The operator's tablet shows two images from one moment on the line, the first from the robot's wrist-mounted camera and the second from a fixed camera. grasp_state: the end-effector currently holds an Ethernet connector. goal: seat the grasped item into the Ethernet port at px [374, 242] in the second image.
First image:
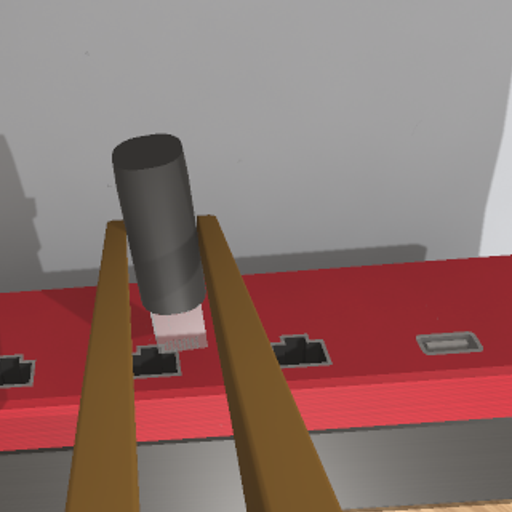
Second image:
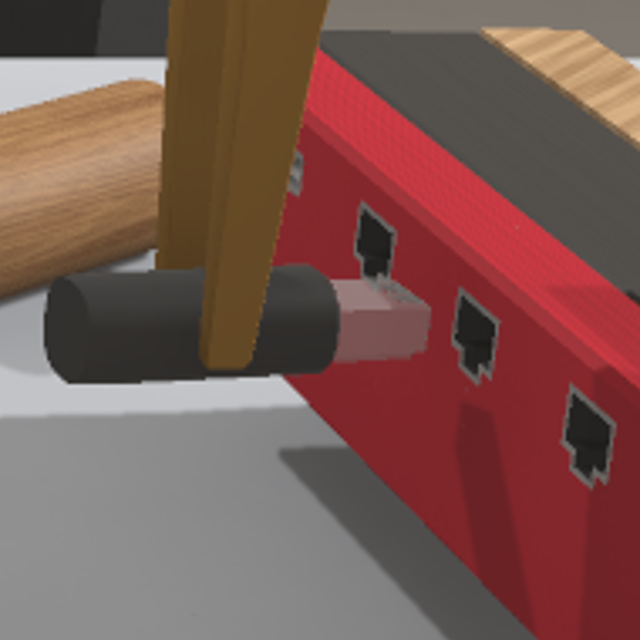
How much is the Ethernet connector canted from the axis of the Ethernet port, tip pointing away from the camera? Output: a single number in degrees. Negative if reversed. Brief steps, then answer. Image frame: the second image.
Tip at (409, 314)
50 mm back along its center line: (86, 329)
If it were straight, that would be at (72, 318)
The difference has a component of 12.2 px toward the camera
At about 2.54 px/mm, that's 12.2 / 2.54 = 4.8 mm
Its back end leans asin(4.8 / 50) = 6° that way, so its tip points away from the camera
Answer: 6

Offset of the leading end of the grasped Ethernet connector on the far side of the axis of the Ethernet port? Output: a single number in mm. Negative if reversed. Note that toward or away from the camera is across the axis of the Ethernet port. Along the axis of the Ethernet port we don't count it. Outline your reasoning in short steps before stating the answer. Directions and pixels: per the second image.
The second image: tip at (409, 314), Ethernet port at (374, 242)
The first image: tip at (182, 341), Ethernet port at (299, 353)
Let g be the gap along the axis, d the offset away from the second image's camera, and s the offset downward in the second image
s ≈ 10.2 mm
In the second image it looks -4.7 mm out along the axis: 0.91 g + 0.41 d = -4.7
In the first image it looks -27.1 mm across the axis (right is positive): 0.8 d - 0.61 s = -27.1
Solving: g = 6.6 mm, d = -26.1 mm
Answer: -26.1

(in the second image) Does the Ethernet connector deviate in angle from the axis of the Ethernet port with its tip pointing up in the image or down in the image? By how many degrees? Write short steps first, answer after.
Tip at (409, 314)
50 mm back along its center line: (86, 329)
If it were straight, that would be at (72, 318)
The difference has a component of 10.1 px down in the image
At about 7.54 px/mm, that's 10.1 / 7.54 = 1.3 mm
Its back end leans asin(1.3 / 50) = 1° that way, so its tip points up in the image
Answer: up, 1°

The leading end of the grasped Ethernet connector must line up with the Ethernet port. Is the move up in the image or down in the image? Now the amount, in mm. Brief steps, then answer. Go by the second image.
Tip at (409, 314), Ethernet port at (374, 242)
Gap along the axis ≈ 6.7 mm
Pushed straight in, it lands at (452, 314)
Its miss has a component of 71.8 px down in the image
Scale that way ≈ 7.04 px/mm
Offset = 71.8 / 7.04 = 10.2 mm
Answer: up, 10.2 mm
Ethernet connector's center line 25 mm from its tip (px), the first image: (167, 260)
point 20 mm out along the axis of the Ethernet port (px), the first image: (304, 290)
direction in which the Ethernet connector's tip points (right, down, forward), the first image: [0.19, 0.83, 0.53]
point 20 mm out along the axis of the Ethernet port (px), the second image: (249, 243)
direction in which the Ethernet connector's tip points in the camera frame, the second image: [0.88, 0.04, 0.47]
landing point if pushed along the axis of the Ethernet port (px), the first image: (183, 361)
